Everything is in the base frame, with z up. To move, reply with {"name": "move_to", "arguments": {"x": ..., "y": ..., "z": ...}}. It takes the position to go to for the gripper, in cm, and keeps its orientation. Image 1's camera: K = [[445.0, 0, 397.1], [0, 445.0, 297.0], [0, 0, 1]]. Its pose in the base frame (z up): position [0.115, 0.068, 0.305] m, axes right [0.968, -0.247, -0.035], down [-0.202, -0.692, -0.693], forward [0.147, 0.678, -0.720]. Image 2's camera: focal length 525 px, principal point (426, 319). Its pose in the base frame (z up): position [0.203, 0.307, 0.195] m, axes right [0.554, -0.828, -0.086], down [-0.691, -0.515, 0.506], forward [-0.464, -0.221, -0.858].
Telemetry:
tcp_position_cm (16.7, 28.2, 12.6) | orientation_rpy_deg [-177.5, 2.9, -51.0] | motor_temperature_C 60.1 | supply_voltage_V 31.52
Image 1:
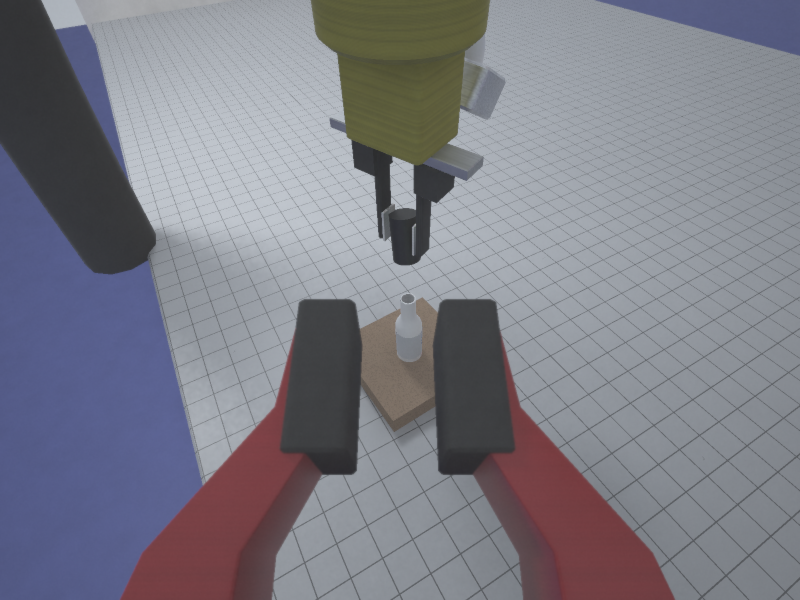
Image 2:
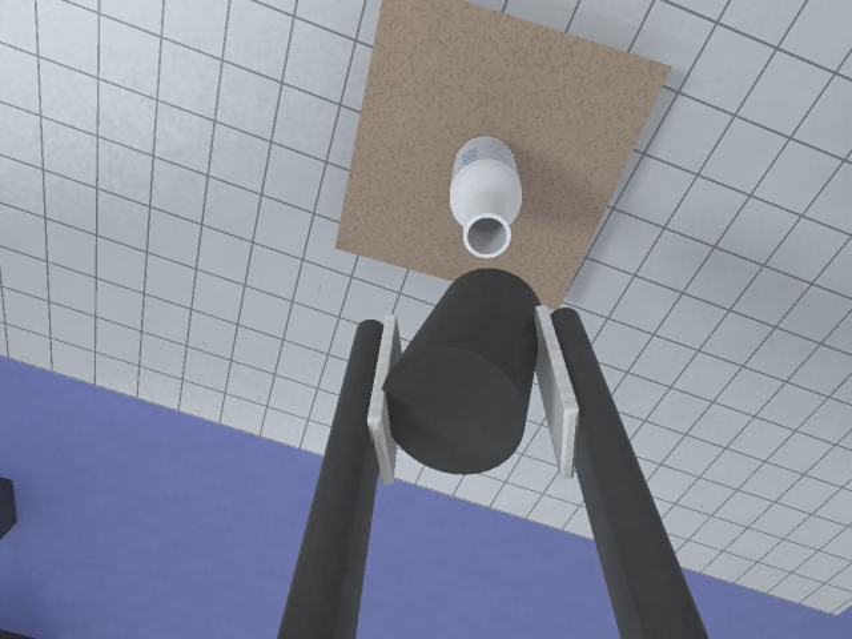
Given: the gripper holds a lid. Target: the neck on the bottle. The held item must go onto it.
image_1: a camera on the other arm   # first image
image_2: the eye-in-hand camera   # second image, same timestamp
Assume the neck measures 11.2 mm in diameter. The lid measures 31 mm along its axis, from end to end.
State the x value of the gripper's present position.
16.7
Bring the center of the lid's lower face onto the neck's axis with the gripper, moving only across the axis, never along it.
{"name": "move_to", "arguments": {"x": 16.7, "y": 28.2, "z": 12.6}}
